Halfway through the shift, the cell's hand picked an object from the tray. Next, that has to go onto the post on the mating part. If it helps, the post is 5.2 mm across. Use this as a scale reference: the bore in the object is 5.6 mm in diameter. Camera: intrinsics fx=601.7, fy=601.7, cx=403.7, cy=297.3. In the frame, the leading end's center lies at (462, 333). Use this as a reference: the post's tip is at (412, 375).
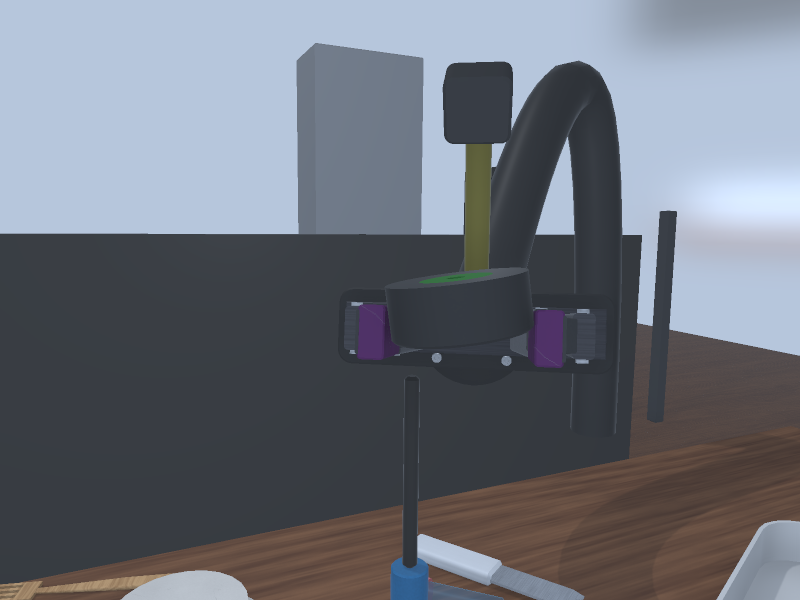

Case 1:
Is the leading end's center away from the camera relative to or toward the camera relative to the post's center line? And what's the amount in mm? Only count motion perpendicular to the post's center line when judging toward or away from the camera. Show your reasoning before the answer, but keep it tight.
Leading end at (462, 333), post at (412, 375)
Gap along the axis ≈ 17.7 mm
Pushed straight on, it lands at (461, 391)
Its miss has a component of 14.3 px toward the camera
Scale that way ≈ 0.83 px/mm
Offset = 14.3 / 0.83 = 17.2 mm
Final answer: 17.2 mm toward
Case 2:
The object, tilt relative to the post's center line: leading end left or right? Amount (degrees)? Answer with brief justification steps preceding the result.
Leading end at (462, 333)
10 mm back along its center line: (458, 300)
If it were straight, that would be at (463, 300)
The difference has a component of 4.7 px left
At about 3.39 px/mm, that's 4.7 / 3.39 = 1.4 mm
Its back end leans asin(1.4 / 10) = 8° that way, so its leading end points right
Final answer: 8° right
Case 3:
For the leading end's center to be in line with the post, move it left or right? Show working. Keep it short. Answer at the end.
Leading end at (462, 333), post at (412, 375)
Gap along the axis ≈ 17.7 mm
Pushed straight on, it lands at (461, 391)
Its miss has a component of 49.3 px right
Scale that way ≈ 3.17 px/mm
Offset = 49.3 / 3.17 = 15.6 mm
Final answer: Left
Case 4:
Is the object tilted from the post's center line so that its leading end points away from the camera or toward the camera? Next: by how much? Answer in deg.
0°
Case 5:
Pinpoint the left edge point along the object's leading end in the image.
(392, 341)
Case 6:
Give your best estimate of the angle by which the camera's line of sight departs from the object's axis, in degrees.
80
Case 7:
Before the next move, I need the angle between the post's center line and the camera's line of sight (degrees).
76
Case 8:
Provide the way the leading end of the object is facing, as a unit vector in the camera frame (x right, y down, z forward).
[0.13, 0.99, 0.11]
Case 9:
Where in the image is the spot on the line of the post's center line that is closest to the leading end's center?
(412, 322)
